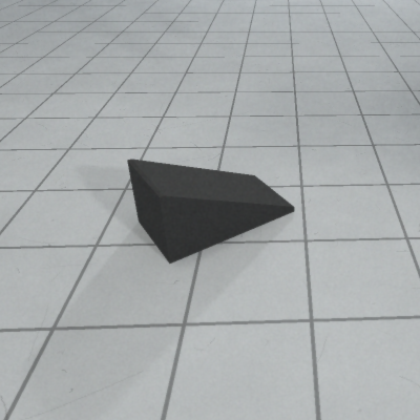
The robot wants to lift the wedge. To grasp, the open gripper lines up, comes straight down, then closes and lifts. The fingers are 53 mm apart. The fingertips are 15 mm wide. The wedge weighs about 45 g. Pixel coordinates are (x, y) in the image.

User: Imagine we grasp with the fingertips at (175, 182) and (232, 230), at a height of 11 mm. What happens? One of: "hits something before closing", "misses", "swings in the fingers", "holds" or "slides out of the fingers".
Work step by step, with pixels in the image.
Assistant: Way in: clear.
The fingers overlap it by 17 mm from their tips.
Width at the pads: 38 mm
Once gripped, the pads press on it head-on.
Weight: about 45 g
Center of mass: (198, 202), 1 mm horizontally from the middle of where it's gripped
The pads can hold that.
Answer: holds
